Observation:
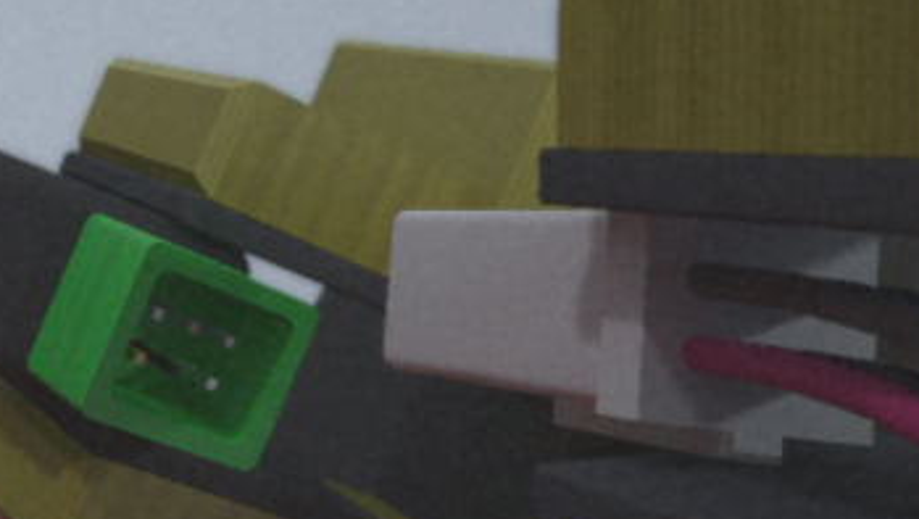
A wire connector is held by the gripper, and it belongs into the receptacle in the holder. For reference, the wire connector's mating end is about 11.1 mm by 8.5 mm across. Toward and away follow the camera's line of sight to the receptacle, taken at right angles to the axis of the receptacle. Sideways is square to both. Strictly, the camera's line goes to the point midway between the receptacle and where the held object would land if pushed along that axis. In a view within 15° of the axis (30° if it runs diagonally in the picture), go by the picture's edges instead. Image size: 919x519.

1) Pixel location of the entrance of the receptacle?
[204, 359]
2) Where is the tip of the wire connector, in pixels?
[469, 298]
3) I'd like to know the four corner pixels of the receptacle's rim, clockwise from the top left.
[161, 266], [298, 321], [245, 448], [105, 399]
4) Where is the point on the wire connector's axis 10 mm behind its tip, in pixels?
[622, 312]
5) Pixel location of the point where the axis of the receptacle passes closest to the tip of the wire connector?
[332, 433]
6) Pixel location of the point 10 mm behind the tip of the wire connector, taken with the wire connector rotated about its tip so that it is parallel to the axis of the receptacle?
[633, 357]
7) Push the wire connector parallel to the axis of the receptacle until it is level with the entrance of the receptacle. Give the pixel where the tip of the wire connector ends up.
[325, 245]
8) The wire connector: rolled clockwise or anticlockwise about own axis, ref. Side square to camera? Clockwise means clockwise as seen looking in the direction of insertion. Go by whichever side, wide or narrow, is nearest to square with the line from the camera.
Clockwise
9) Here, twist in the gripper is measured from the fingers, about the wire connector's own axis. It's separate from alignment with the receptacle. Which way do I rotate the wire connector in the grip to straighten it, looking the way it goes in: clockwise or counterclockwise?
counterclockwise
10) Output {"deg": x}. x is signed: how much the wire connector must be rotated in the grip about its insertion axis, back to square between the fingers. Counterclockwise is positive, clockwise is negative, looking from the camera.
{"deg": 8}
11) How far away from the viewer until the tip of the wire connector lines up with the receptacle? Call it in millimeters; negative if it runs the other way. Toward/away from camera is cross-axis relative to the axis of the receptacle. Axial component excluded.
-5
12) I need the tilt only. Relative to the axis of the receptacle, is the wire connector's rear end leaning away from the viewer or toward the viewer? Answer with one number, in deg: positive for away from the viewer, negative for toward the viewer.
-9
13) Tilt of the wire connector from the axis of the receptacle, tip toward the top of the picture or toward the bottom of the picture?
Down
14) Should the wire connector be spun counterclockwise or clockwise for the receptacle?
Clockwise
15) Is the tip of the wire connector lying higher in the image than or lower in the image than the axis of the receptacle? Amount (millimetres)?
10 mm higher
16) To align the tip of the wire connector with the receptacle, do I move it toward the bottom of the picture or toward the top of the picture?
Down
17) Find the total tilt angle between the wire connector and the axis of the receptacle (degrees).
14
